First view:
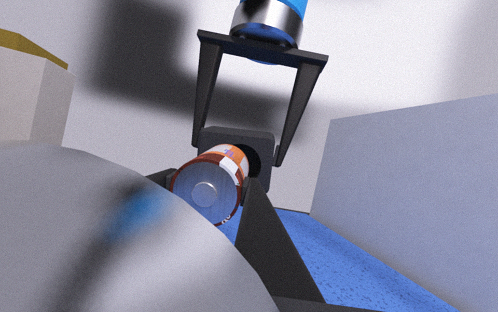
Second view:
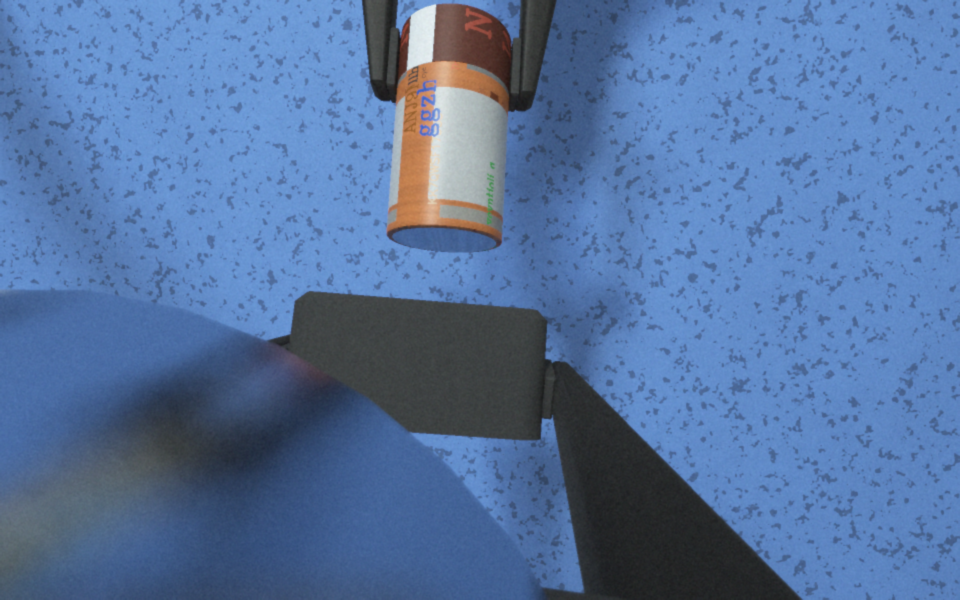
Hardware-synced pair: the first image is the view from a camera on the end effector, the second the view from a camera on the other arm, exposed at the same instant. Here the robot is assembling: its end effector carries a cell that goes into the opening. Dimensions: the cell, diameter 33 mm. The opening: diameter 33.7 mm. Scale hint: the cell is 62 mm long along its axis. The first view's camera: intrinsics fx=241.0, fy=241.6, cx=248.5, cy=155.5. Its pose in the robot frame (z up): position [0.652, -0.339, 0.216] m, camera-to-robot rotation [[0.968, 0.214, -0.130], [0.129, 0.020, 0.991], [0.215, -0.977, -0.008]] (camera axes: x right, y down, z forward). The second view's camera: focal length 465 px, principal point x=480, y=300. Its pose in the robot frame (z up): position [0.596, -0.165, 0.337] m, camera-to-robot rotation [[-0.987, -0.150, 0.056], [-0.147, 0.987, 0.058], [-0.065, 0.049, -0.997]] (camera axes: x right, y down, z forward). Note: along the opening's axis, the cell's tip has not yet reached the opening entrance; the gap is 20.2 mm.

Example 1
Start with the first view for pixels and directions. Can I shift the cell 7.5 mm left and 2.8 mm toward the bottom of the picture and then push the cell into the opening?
Not yet. That move goes the wrong way. Shift the cell 7.5 mm right and 2.8 mm toward the bottom of the picture. Then slide it straight in.
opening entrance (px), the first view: x=239, y=165
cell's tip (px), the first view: x=225, y=167
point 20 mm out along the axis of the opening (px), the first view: x=236, y=171
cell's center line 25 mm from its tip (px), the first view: x=219, y=175
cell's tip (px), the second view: x=444, y=241
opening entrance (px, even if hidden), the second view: x=411, y=309
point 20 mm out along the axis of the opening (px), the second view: x=418, y=241
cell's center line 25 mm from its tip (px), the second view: x=449, y=157
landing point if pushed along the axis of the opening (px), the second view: x=438, y=310
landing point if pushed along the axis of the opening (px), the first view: x=230, y=161
